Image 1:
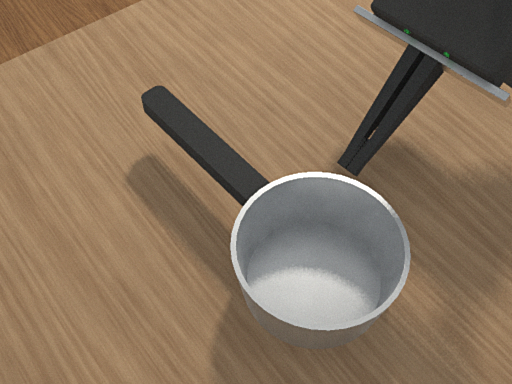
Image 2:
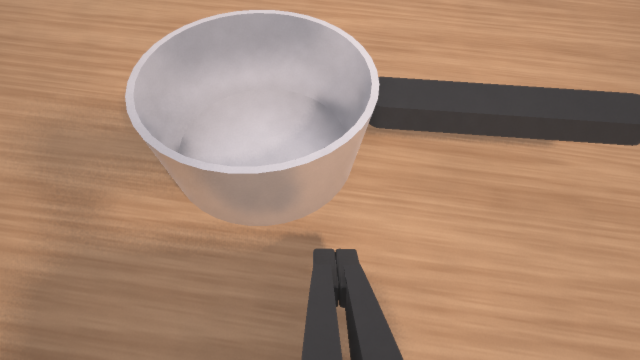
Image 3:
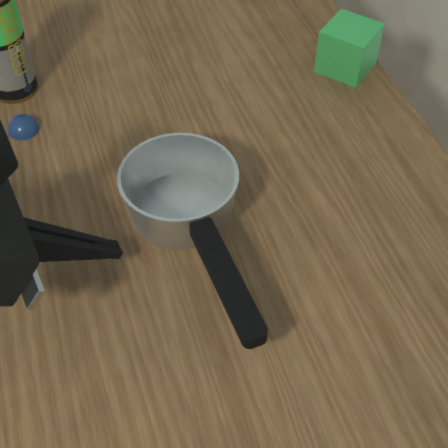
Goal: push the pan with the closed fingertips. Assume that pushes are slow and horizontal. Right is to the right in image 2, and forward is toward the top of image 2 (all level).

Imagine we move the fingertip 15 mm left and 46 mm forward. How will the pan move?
It slides along with almost no turn.

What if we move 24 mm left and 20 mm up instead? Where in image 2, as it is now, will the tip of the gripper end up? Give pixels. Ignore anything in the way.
(272, 233)

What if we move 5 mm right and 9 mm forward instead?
(346, 237)
